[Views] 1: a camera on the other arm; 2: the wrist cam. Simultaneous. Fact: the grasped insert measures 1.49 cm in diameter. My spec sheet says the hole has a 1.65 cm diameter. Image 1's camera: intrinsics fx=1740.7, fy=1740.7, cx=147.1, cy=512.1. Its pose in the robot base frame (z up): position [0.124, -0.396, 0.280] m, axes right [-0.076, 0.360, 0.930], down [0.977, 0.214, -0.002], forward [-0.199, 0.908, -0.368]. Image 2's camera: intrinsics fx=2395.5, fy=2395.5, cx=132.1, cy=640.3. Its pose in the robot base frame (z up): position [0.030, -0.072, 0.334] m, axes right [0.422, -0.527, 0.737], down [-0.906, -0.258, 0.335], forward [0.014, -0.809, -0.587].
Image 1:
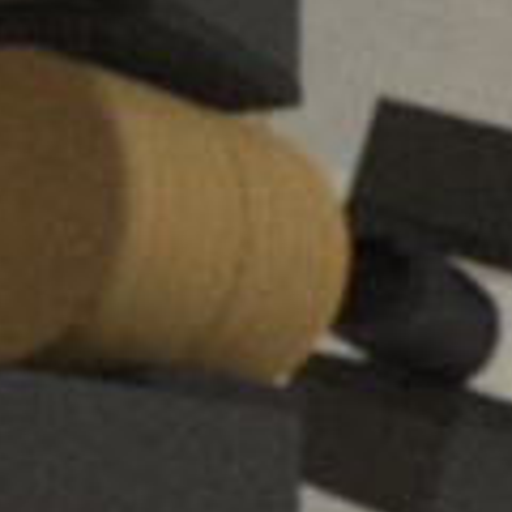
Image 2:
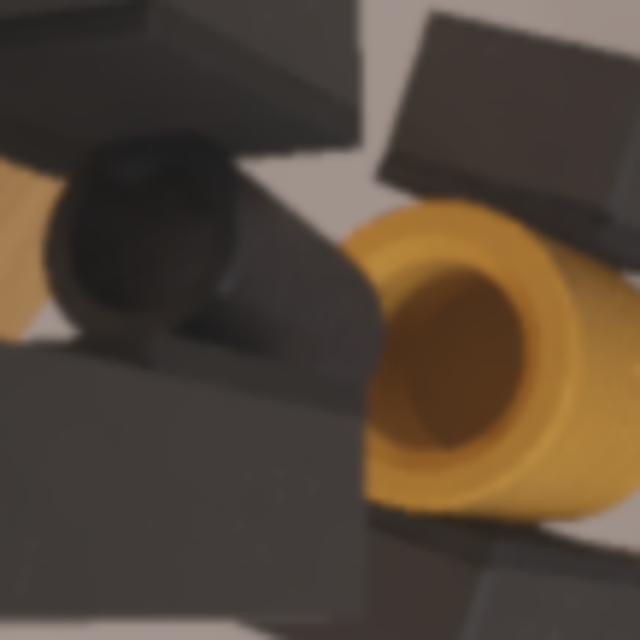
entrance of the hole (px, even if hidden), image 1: x=229, y=262
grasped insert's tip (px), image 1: x=367, y=279
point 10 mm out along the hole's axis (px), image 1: x=278, y=274
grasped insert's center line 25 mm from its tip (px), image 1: x=444, y=332
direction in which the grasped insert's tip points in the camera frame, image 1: [-0.49, -0.15, -0.86]
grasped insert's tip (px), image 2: x=289, y=338
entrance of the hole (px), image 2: x=426, y=354
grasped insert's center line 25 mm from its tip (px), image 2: x=140, y=235
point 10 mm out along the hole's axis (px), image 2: x=383, y=341
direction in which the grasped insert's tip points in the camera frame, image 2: [0.44, 0.15, 0.88]
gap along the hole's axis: 2.95 cm
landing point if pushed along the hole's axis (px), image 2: x=426, y=374
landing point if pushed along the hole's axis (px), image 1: x=235, y=245

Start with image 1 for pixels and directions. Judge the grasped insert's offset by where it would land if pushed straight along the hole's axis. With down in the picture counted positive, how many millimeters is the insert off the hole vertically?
-1.8 mm

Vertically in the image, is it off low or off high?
High

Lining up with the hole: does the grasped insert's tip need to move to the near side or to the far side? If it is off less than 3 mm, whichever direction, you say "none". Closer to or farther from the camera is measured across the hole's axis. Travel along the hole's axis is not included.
none

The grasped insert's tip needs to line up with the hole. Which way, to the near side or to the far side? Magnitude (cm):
far side, 0.01 cm

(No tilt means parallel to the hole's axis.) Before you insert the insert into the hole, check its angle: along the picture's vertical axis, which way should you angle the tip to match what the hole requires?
Down

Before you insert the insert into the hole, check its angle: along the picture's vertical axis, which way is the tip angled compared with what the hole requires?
Up
